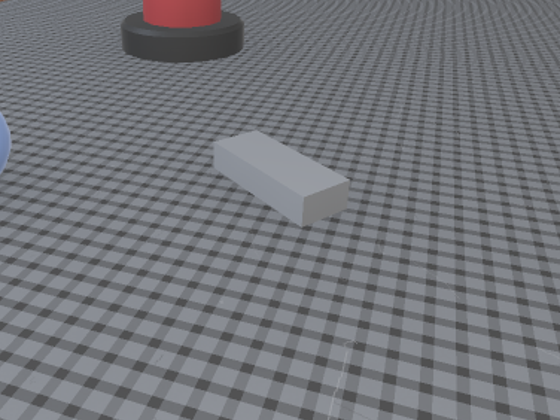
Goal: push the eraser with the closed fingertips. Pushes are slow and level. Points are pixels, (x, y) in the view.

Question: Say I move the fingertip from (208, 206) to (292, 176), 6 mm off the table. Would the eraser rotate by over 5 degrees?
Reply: Yes
